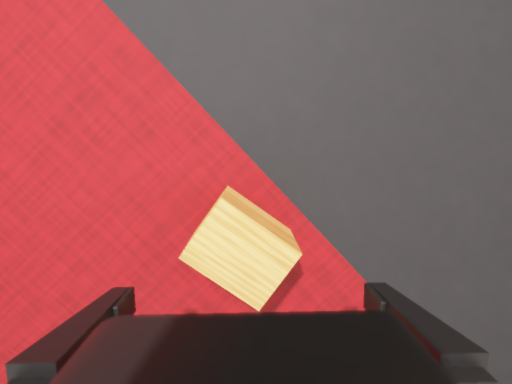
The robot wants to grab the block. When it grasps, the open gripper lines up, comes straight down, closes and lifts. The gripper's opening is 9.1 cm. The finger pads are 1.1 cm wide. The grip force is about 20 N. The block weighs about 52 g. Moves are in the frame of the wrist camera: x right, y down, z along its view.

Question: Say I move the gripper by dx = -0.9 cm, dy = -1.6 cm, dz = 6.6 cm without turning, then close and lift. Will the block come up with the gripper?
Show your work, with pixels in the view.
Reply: Open fingertips: (161, 234) and (311, 232)
Their height above the table: 1.2 cm
Way in: clear.
The fingers overlap it by 3.5 cm from their tips.
Width at the pads: 6.1 cm
Once gripped, the pads press on it head-on.
Weight: about 52 g
Center of mass: (241, 241), 0.1 cm horizontally from the middle of where it's gripped
The pads can hold that.
Answer: Yes
